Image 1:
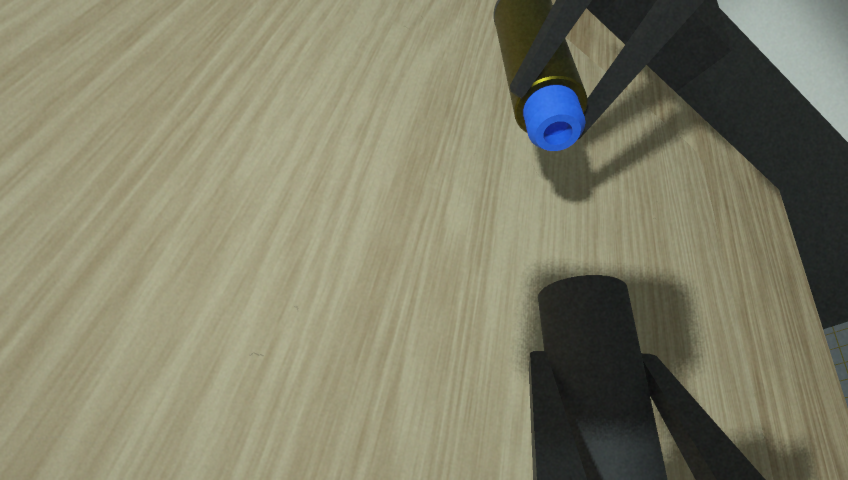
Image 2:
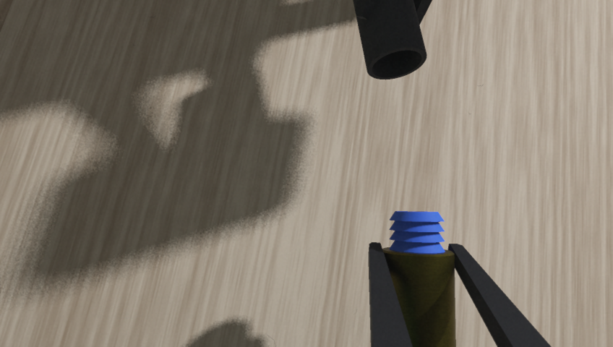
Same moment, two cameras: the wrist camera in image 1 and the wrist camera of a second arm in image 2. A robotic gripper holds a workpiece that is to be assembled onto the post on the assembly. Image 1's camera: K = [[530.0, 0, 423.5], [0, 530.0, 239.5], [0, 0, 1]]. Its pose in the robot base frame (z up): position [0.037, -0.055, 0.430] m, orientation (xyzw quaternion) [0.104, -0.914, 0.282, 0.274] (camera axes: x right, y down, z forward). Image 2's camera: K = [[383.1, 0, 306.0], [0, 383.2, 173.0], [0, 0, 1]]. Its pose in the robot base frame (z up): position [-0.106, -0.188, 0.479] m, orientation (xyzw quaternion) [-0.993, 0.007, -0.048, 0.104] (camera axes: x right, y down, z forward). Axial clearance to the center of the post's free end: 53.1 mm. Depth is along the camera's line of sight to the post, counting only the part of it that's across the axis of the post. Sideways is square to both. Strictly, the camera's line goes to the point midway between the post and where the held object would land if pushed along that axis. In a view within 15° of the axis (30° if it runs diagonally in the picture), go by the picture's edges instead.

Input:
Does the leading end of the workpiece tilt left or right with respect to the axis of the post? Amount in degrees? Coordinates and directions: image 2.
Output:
10.9° right
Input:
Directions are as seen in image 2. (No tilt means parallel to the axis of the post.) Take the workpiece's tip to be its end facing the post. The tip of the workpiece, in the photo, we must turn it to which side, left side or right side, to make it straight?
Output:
left
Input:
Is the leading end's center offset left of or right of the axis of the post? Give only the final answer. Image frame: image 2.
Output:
left
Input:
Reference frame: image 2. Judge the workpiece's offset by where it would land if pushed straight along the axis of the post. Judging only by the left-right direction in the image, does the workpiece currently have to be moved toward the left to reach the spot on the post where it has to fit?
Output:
No
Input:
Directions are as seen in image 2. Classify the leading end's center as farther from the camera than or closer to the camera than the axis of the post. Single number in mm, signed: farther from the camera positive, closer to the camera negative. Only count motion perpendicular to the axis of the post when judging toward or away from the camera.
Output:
7
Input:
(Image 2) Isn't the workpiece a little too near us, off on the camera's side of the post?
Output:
No
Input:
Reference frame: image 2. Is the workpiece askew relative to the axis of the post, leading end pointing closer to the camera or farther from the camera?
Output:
closer
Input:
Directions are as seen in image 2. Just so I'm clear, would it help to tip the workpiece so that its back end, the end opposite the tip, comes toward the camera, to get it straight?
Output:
Yes
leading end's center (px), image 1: (581, 292)
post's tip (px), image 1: (557, 133)
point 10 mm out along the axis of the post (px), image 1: (564, 154)
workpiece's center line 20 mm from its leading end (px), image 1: (594, 371)
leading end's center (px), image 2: (396, 64)
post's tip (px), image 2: (416, 211)
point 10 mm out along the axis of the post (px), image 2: (415, 181)
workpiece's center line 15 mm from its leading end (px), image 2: (388, 29)
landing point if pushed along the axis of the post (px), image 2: (397, 211)
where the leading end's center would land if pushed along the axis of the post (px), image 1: (546, 156)
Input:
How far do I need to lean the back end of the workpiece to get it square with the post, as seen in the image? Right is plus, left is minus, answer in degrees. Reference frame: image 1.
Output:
4.9°
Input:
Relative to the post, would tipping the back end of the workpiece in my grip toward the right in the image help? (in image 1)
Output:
Yes
